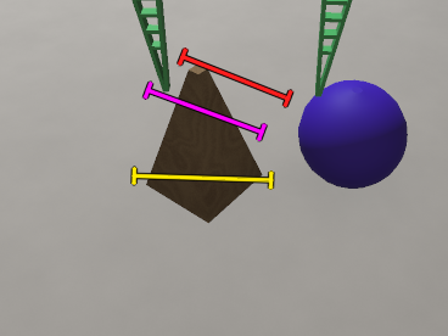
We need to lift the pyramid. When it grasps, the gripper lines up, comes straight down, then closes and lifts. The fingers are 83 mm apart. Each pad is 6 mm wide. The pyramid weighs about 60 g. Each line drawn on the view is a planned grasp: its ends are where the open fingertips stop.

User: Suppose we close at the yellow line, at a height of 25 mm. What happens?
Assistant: It slips out as the fingers close.
